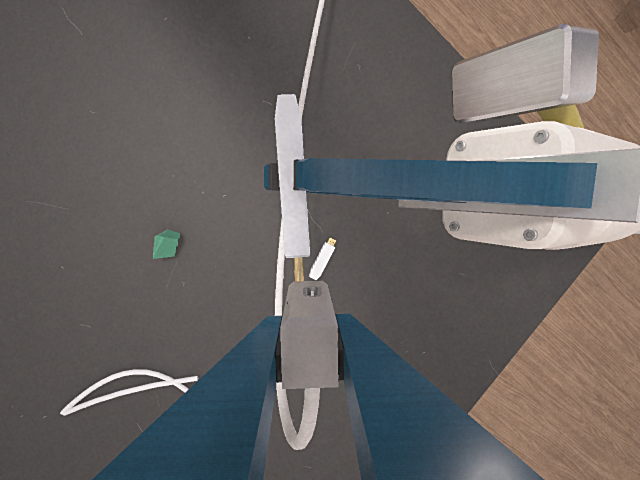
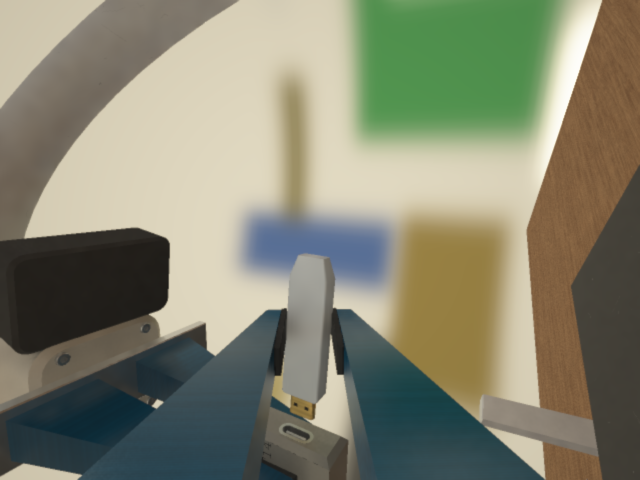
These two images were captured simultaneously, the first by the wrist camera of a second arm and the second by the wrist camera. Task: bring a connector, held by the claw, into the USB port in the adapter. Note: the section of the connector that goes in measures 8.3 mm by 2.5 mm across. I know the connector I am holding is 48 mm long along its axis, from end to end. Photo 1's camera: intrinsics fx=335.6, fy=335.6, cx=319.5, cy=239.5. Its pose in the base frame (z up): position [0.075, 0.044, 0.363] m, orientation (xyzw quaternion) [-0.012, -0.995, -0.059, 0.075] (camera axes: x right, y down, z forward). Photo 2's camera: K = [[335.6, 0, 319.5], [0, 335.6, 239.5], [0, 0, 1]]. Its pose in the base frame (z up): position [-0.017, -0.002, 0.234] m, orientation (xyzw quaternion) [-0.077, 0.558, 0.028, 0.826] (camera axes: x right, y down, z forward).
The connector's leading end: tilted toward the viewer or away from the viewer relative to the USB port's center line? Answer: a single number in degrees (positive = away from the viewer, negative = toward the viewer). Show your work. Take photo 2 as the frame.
If it were straight, the connector would be seen about 54° from end-on
It's seen about 55° from end-on
Its back end leans 55 - 54 = 1° away from the viewer, so its leading end points toward the viewer
So: -1
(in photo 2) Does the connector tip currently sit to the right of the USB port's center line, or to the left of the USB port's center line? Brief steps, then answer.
Leading end at (302, 414), USB port at (296, 432)
Gap along the axis ≈ 3.6 mm
Pushed straight in, it lands at (301, 425)
Its miss has a component of 5.8 px to the right
Scale that way ≈ 3.36 px/mm
Offset = 5.8 / 3.36 = 1.7 mm
So: right
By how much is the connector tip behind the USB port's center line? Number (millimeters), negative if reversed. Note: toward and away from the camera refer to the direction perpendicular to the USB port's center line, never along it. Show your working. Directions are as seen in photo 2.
Photo 2: leading end at (302, 414), USB port at (296, 432)
Photo 1: leading end at (299, 279), USB port at (312, 291)
Let g be the gap along the axis, d the offset away from photo 2's camera, and s the offset to the right in photo 2
s ≈ 1.7 mm
In photo 2 it looks 4.8 mm out along the axis: 0.78 g + 0.63 d - 0.01 s = 4.8
In photo 1 it looks 3.4 mm out along the axis: 0.96 g - 0.14 d + 0.23 s = 3.4
Solving: g = 3.6 mm, d = 3.2 mm
So: 3.2
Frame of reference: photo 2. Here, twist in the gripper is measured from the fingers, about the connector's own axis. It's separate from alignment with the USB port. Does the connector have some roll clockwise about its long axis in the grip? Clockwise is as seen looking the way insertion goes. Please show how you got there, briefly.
Across its leading end, its midline runs from (290, 409) to (314, 419)
Square in the fingers, that would run from (288, 413) to (315, 415)
So it's rolled about 29° clockwise
So: yes
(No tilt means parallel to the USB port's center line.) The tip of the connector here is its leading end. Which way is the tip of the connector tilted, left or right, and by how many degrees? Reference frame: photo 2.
Left, 2 degrees
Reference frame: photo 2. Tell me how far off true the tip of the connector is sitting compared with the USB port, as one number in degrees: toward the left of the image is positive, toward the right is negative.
2°
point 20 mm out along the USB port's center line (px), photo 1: (311, 220)
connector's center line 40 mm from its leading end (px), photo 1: (289, 132)
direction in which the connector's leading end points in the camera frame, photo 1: [0.06, 0.99, 0.11]
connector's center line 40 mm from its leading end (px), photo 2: (311, 285)
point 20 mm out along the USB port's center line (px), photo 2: (297, 369)
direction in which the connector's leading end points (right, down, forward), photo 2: [-0.07, 0.99, 0.12]
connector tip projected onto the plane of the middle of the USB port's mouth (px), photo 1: (299, 291)
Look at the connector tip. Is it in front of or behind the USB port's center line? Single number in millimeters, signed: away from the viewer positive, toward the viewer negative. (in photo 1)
-0.1
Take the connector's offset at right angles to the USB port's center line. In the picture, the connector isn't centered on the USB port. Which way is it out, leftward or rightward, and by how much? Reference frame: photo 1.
Leftward, 3.5 mm
